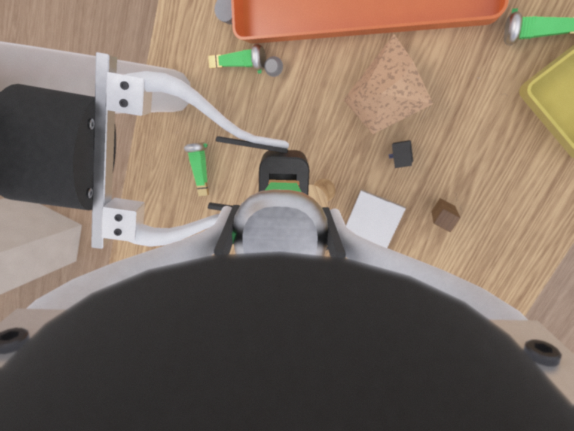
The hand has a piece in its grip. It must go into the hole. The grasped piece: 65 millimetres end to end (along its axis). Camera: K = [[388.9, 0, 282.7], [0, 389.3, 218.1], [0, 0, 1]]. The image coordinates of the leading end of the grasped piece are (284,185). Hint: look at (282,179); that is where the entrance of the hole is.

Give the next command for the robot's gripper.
Move the piece 1 mm left and 4 mm toward the bottom of the picture. Then push it straight in.

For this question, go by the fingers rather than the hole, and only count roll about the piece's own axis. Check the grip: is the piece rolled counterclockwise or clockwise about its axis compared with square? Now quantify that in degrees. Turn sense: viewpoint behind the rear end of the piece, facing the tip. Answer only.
0°
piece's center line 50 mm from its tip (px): (281,224)
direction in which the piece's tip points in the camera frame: [0.02, -0.32, 0.95]
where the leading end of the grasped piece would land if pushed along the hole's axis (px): (284,171)
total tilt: 1°
